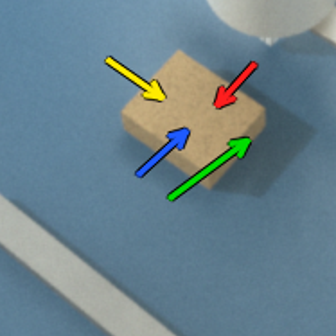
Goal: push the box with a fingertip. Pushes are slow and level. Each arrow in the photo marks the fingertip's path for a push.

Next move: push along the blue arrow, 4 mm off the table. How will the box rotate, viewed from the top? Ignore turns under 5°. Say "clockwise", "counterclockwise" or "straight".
straight
